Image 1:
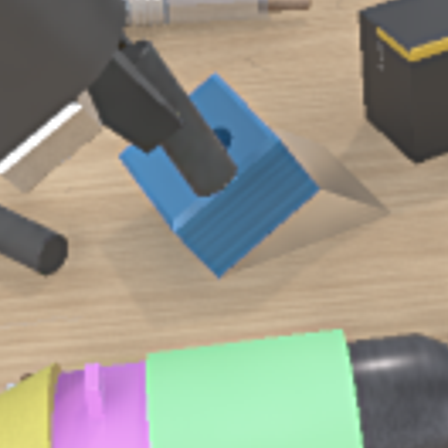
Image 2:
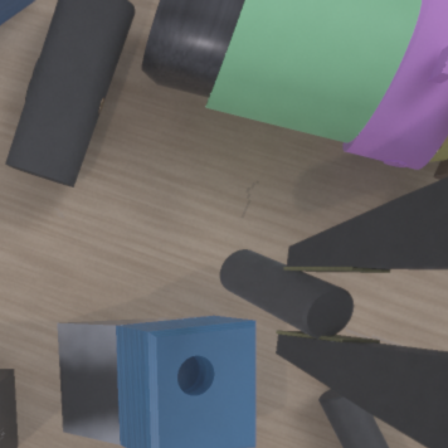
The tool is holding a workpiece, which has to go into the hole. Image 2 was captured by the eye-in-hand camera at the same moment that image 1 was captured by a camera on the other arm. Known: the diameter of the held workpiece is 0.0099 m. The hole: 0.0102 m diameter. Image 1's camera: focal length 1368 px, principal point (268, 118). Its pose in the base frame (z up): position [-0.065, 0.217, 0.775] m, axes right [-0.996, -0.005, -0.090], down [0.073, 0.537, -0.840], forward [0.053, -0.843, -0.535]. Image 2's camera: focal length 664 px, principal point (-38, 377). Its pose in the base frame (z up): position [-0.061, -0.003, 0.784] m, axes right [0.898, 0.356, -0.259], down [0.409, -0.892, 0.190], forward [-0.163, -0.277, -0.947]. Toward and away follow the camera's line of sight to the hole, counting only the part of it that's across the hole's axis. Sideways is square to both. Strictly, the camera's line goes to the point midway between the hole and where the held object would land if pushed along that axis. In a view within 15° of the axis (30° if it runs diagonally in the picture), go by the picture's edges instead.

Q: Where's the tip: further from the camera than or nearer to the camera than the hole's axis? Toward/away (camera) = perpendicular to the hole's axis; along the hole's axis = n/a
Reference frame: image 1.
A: Nearer

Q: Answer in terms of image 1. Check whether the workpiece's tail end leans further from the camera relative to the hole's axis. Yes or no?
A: Yes

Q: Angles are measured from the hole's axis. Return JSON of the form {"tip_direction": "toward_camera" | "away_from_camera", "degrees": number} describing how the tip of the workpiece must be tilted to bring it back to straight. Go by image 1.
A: {"tip_direction": "away_from_camera", "degrees": 14}
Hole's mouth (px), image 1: (211, 146)
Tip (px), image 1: (217, 181)
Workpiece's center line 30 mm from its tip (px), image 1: (133, 62)
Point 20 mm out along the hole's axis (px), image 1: (161, 88)
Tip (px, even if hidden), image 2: (239, 270)
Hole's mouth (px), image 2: (195, 375)
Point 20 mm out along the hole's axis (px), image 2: (246, 389)
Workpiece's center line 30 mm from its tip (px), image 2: (323, 310)
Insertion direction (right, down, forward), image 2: [-0.21, -0.16, 0.97]
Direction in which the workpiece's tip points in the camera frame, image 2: [-0.13, -0.39, 0.91]
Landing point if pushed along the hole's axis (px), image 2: (208, 270)
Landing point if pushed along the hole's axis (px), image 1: (248, 217)

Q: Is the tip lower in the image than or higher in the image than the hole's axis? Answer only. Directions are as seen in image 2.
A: Higher

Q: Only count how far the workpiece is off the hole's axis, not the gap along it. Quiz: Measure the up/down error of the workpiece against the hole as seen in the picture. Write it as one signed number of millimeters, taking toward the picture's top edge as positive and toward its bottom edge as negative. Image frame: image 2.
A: +25.8 mm
